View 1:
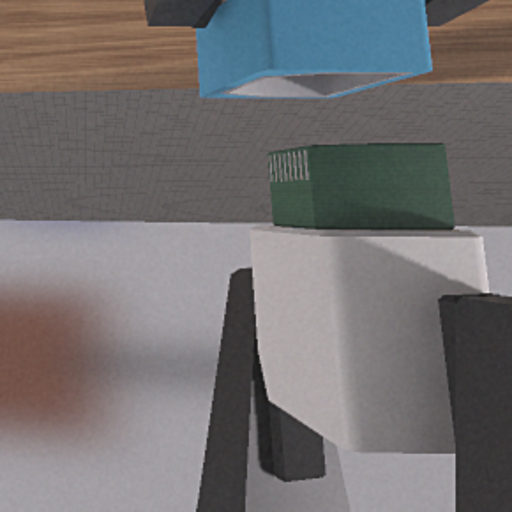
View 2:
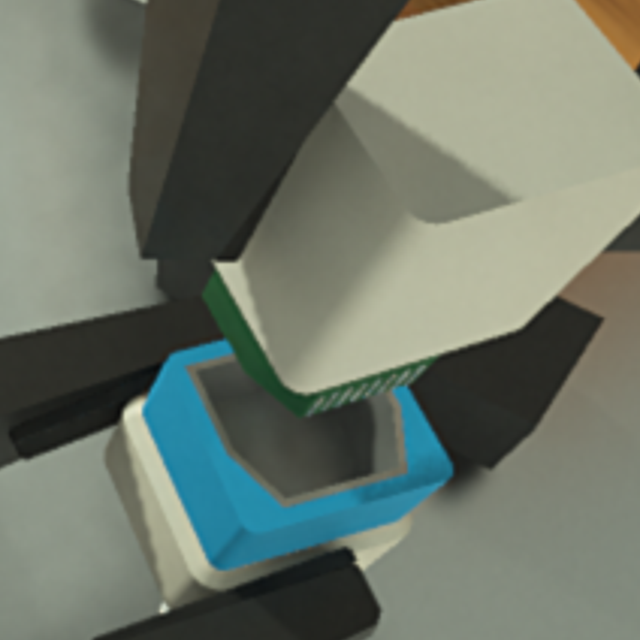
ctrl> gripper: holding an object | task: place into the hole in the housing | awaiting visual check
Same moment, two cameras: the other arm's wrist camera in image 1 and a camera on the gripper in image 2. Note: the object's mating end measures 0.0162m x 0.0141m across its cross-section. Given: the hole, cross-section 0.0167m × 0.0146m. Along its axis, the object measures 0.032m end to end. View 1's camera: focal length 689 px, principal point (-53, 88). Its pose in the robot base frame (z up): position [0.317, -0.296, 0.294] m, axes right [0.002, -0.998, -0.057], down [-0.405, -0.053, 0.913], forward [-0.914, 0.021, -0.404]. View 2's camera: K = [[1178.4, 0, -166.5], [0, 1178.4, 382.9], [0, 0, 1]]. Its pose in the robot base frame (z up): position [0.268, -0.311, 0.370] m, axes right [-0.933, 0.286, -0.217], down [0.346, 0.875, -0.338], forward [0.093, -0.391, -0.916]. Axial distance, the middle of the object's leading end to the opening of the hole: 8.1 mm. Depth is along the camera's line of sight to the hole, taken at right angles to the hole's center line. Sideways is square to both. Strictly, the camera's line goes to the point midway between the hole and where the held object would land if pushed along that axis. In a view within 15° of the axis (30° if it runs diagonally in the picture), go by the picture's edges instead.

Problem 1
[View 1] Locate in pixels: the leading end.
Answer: (343, 148)
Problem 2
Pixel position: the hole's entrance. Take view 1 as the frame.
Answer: (303, 85)
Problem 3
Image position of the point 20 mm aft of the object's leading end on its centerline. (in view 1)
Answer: (359, 314)
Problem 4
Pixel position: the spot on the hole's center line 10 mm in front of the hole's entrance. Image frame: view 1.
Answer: (310, 164)
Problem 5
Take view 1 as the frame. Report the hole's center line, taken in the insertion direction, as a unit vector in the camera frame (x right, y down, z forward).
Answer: [0.00, -0.99, 0.16]
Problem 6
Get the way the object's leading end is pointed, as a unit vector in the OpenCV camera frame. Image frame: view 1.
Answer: [0.00, -0.99, 0.16]
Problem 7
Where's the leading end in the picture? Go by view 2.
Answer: (315, 335)
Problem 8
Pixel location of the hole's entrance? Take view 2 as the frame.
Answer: (306, 415)
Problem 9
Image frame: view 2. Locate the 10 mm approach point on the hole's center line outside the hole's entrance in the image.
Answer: (348, 365)
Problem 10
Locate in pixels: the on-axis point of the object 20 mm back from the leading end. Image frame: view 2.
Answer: (413, 205)
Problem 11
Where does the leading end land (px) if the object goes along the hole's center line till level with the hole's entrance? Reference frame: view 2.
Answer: (285, 377)
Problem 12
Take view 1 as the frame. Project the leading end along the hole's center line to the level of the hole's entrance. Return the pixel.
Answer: (337, 85)
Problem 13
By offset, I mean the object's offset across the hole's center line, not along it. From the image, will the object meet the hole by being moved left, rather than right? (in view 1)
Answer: Yes
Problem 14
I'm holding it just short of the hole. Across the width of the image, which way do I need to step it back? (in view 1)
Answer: To the left.
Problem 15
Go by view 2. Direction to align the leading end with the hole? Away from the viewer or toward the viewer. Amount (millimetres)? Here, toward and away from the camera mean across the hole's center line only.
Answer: Toward, 2 mm
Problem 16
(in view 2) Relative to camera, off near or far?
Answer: Far
